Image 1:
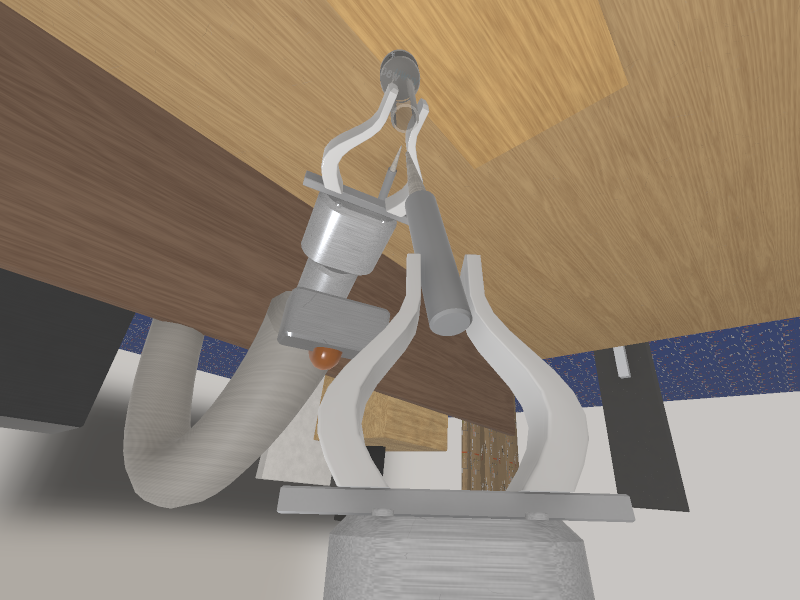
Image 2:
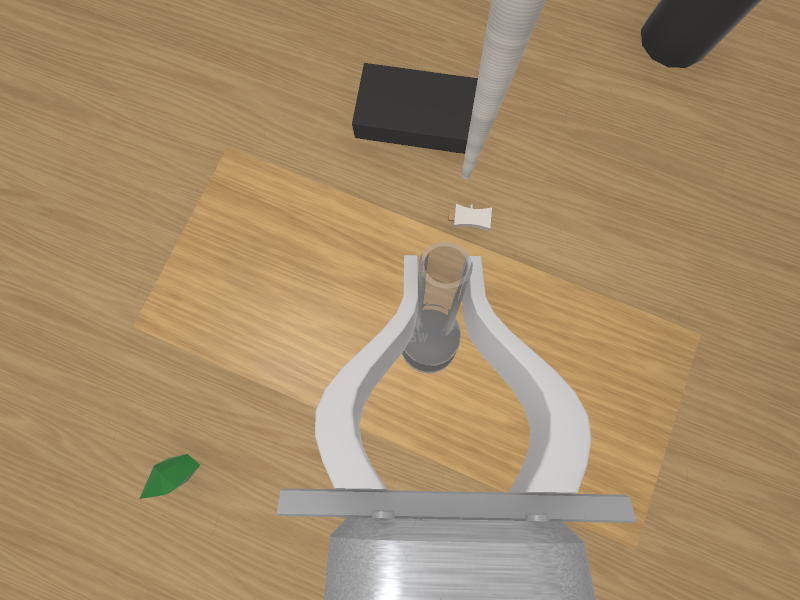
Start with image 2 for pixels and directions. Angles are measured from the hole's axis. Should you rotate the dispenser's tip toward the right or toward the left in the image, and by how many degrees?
Toward the right, 3.1°

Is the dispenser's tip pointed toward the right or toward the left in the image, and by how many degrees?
Toward the left, 3.1°

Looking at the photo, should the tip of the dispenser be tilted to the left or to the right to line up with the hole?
To the right.

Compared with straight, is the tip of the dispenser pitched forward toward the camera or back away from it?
The tip is pitched forward toward the camera.

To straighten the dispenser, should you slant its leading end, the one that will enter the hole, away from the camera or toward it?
away

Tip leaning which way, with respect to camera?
Toward the camera.

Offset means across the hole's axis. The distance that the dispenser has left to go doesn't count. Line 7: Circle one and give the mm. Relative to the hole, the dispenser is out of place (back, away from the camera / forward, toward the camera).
Forward, toward the camera, 1.5 mm
